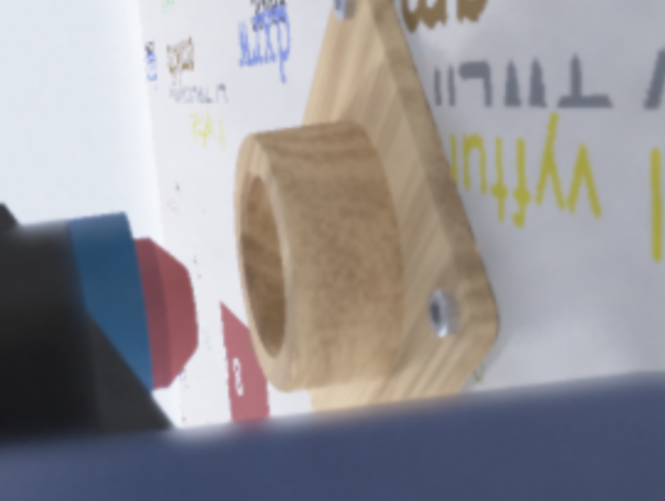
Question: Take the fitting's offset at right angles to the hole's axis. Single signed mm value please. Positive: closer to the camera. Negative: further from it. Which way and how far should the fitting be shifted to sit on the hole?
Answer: 4.8
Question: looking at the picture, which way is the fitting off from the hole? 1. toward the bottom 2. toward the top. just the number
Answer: 1
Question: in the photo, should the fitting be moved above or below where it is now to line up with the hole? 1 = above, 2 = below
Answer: 1
